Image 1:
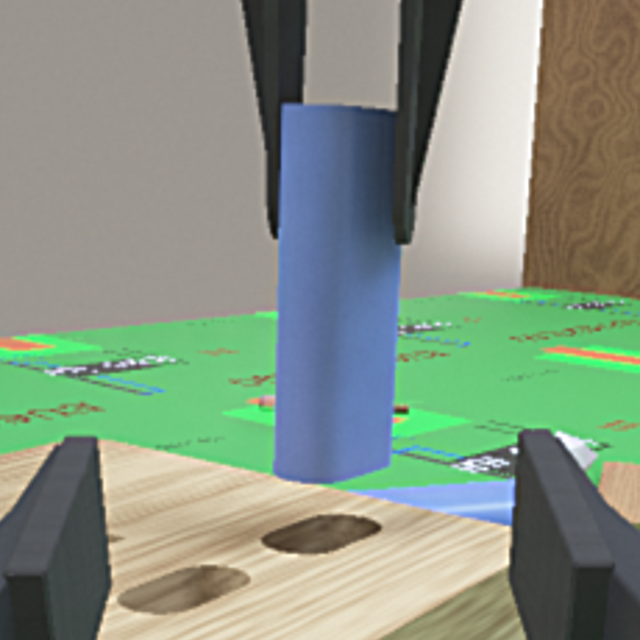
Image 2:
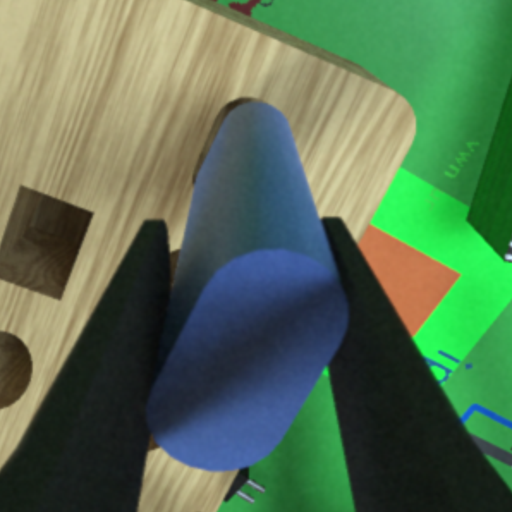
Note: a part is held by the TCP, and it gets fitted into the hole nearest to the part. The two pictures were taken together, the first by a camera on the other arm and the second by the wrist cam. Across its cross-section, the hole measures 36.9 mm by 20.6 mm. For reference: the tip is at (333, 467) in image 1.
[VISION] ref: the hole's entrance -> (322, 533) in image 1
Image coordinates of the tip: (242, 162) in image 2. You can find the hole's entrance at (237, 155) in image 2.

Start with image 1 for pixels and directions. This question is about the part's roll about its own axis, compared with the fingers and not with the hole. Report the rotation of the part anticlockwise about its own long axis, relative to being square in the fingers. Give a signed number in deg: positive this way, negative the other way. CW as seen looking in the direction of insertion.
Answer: -26

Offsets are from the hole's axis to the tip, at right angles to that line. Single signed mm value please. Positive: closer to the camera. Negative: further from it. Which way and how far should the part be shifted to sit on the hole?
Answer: 2.6

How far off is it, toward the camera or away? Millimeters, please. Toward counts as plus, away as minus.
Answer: -2.6 mm

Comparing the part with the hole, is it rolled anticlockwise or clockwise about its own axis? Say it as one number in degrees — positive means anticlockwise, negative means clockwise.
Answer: -3

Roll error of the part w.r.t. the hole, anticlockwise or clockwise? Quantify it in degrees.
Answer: clockwise, 3°

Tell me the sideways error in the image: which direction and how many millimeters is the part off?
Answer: Right, 2.0 mm

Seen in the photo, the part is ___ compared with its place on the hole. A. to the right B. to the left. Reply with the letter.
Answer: A
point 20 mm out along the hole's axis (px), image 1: (325, 453)
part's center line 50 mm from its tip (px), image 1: (341, 260)
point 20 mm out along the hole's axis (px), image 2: (236, 178)
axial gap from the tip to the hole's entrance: 15.9 mm
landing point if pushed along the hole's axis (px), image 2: (242, 145)
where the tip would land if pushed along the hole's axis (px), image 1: (331, 530)
